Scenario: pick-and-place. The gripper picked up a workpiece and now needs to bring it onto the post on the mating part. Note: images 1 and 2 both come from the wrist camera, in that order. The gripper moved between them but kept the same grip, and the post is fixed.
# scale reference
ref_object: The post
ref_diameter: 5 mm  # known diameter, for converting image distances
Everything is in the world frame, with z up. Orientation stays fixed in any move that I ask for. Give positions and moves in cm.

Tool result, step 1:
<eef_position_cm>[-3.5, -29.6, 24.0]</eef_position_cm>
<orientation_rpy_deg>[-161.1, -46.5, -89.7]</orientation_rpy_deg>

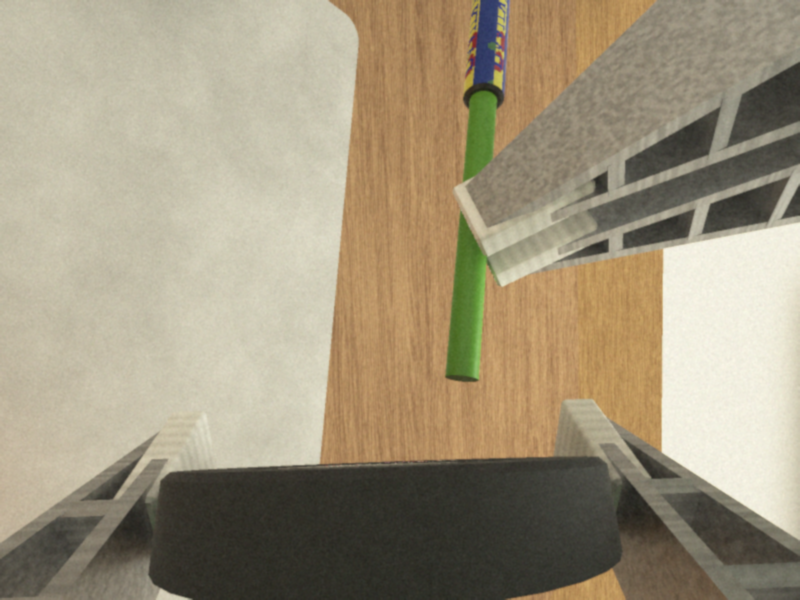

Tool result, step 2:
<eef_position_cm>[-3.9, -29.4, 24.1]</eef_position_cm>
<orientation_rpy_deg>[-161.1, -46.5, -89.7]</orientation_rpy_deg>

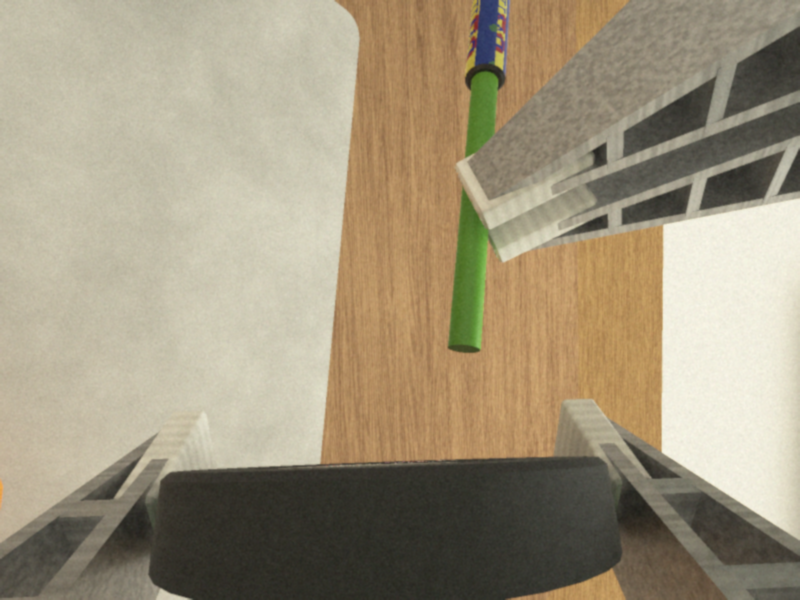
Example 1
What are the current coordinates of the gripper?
[-3.9, -29.4, 24.1]
